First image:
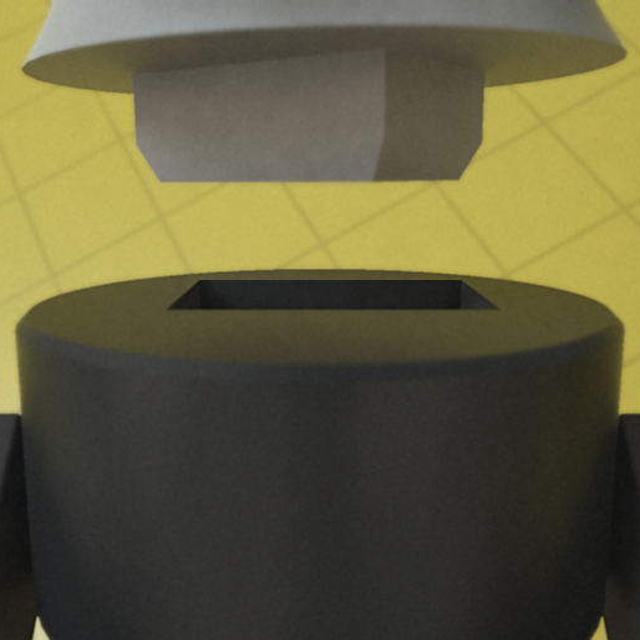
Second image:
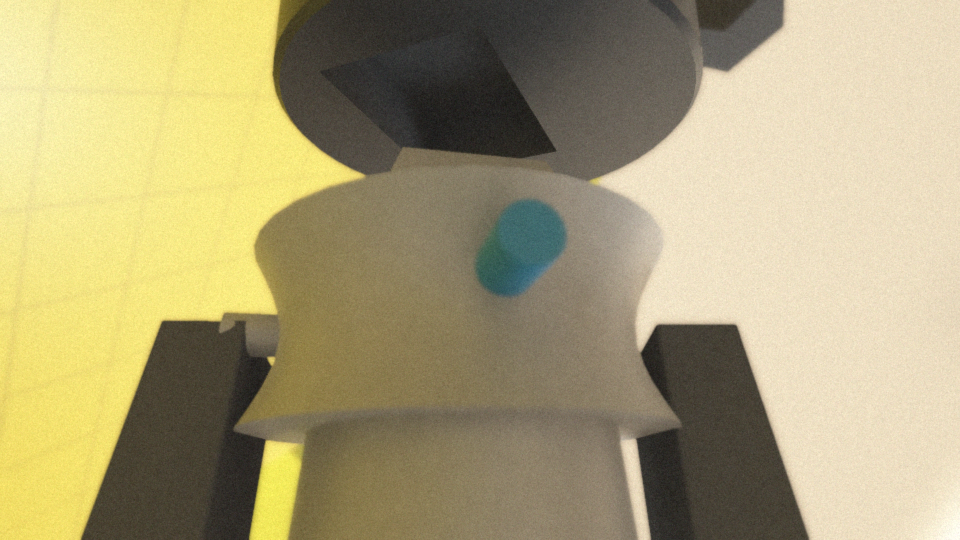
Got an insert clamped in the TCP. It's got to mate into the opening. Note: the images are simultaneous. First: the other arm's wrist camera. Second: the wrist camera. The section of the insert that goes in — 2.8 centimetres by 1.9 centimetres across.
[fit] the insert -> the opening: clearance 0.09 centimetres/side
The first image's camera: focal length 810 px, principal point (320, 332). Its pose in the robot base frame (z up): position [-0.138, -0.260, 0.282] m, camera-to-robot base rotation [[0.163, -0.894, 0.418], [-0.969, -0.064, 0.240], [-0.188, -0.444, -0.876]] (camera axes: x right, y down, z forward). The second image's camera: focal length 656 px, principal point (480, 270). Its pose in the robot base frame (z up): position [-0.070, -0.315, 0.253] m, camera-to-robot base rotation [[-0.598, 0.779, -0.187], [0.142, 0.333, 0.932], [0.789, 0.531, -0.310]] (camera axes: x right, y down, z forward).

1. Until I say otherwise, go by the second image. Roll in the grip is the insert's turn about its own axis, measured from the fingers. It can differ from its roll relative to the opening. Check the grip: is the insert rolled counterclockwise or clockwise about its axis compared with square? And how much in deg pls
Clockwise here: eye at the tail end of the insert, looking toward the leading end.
9.8 degrees clockwise
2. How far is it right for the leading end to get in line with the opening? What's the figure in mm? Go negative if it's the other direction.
-0.9
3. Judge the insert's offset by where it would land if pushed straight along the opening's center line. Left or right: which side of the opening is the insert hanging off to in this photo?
right
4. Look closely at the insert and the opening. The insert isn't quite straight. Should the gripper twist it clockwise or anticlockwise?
anticlockwise
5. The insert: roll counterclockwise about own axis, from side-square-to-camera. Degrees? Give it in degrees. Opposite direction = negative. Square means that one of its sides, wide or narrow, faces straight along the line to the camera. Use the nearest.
-10.0
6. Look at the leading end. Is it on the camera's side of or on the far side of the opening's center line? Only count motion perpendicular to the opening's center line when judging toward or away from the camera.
far side
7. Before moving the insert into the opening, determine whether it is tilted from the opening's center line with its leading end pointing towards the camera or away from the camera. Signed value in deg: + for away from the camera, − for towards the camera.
-0.3
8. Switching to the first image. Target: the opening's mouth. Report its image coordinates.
(331, 293)
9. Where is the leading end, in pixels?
(309, 181)
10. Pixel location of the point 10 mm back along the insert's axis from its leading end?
(308, 75)
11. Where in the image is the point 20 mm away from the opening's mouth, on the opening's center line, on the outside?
(332, 87)
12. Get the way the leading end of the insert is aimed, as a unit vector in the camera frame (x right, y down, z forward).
[0.01, 0.98, 0.19]
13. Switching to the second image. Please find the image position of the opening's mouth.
(450, 115)
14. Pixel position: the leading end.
(456, 198)
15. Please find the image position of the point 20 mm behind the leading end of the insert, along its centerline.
(455, 349)
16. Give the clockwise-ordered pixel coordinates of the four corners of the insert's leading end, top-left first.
(402, 147), (545, 161), (496, 236), (386, 228)
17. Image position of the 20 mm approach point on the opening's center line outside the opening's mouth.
(448, 256)
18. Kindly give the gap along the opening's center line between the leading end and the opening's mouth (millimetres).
11.1
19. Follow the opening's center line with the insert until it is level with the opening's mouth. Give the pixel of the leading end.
(457, 123)
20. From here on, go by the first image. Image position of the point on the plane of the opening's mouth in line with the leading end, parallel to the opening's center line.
(309, 293)
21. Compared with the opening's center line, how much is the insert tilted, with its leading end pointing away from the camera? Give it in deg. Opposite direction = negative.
0.0
